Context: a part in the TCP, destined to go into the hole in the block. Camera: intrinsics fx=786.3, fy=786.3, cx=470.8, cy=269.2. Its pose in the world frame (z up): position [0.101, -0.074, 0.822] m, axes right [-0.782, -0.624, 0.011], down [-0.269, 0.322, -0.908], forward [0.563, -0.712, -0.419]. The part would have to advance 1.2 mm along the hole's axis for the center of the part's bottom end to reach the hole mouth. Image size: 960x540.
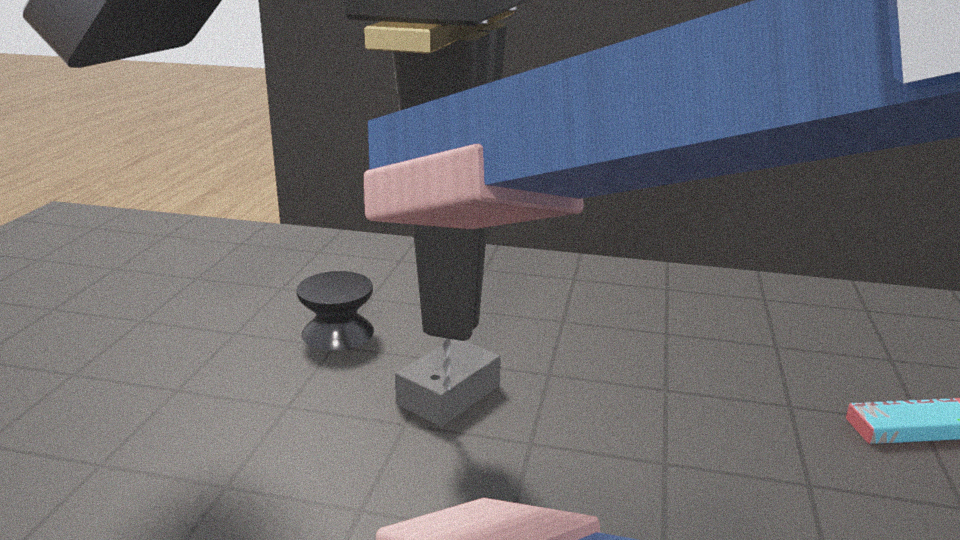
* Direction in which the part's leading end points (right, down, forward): [-0.01, 0.91, 0.42]
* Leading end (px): (446, 388)
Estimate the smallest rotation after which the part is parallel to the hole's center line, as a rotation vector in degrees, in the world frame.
[0, 0, 0]
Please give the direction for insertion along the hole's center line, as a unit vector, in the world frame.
[0.00, 0.00, -1.00]
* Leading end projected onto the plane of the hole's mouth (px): (446, 390)
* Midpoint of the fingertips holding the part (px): (451, 331)
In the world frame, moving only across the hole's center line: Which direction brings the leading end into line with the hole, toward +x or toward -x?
+x
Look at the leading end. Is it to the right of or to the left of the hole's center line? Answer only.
Right
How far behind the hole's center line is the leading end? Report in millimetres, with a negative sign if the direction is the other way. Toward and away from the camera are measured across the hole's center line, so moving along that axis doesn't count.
-9.6
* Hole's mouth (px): (435, 377)
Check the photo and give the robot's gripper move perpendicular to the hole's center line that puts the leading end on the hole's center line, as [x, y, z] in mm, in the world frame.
[9.7, -4.4, 0.0]
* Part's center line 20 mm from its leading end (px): (446, 342)
